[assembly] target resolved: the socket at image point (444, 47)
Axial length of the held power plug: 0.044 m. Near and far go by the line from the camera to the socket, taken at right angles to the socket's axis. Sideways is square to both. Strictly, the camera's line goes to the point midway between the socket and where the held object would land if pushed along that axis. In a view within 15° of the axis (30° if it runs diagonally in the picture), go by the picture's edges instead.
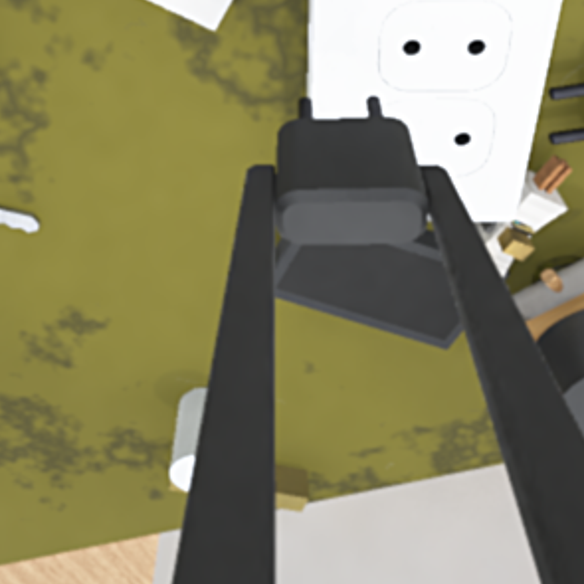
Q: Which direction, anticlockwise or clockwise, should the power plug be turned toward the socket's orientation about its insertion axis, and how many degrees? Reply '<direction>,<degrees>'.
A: clockwise,3
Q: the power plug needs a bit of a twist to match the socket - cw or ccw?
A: cw
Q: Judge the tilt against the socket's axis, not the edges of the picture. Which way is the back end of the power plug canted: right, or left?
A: It's canted left.
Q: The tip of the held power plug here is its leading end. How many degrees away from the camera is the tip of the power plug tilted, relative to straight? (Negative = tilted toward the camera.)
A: -2°
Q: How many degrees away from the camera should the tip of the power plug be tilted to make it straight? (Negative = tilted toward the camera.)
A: 2°
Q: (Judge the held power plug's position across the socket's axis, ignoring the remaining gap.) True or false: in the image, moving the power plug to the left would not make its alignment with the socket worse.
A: False
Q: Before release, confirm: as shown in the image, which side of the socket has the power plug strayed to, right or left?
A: Left
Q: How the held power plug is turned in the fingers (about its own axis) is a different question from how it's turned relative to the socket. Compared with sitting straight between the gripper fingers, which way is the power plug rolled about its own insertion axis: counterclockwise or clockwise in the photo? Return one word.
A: counterclockwise
